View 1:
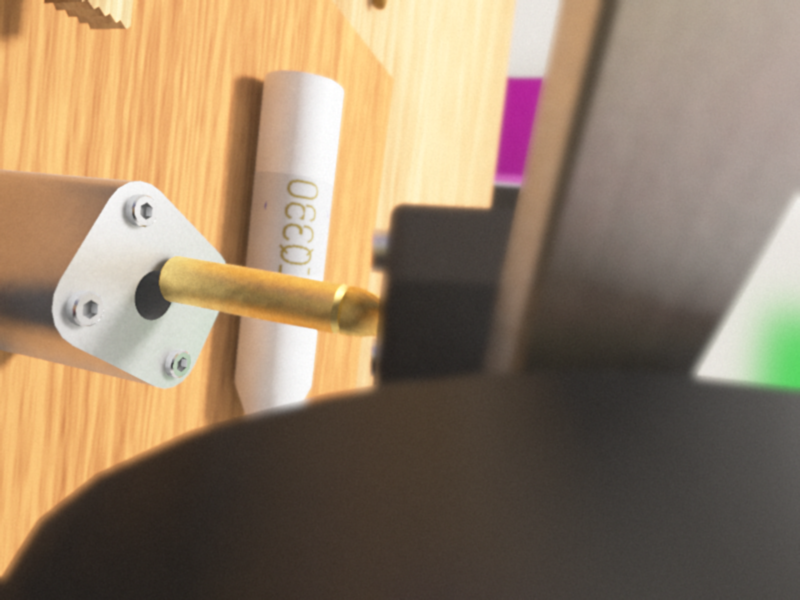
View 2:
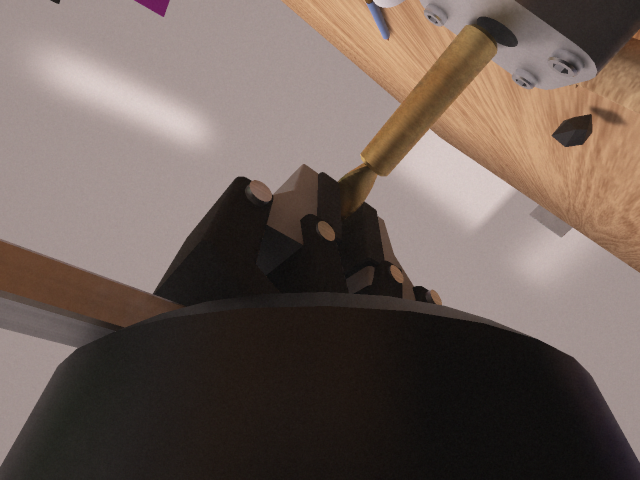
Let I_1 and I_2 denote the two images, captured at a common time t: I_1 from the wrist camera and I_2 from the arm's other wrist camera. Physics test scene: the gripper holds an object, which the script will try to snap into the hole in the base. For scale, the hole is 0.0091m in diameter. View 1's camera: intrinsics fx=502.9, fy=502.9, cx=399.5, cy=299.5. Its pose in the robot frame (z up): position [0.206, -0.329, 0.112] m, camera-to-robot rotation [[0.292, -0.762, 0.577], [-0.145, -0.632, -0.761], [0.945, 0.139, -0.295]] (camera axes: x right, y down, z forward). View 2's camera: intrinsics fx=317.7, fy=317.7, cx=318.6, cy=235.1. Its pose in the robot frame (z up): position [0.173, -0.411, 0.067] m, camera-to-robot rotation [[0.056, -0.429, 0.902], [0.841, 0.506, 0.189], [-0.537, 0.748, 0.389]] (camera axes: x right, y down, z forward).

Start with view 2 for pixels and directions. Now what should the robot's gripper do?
Tilt the object's tail end 5° right, pivoting on its leading end. Shift the object 1.6 mm right and 4.4 mm towards the camera. Then push it straight in.
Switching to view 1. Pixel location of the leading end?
[172, 278]
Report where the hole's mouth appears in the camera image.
[154, 295]
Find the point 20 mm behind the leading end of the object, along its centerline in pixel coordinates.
[269, 296]
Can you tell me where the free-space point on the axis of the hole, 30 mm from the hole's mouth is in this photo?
[302, 320]
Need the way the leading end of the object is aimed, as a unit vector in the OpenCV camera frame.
[-0.96, -0.17, 0.22]
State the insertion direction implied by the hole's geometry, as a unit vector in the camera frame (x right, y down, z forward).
[-0.95, -0.14, 0.30]
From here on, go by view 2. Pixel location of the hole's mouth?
[496, 32]
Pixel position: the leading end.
[483, 36]
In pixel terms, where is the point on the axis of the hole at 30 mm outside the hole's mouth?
[397, 163]
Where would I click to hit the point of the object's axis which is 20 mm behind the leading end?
[413, 118]
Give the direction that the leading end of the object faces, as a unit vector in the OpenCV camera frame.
[0.60, -0.69, -0.40]
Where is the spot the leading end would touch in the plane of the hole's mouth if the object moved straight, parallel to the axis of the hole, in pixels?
[485, 34]
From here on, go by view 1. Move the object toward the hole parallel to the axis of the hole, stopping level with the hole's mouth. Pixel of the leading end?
[170, 277]
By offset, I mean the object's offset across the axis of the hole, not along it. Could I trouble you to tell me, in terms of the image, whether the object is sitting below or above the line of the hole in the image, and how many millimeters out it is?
Above, 3.6 mm
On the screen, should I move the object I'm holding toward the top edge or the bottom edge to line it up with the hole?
bottom
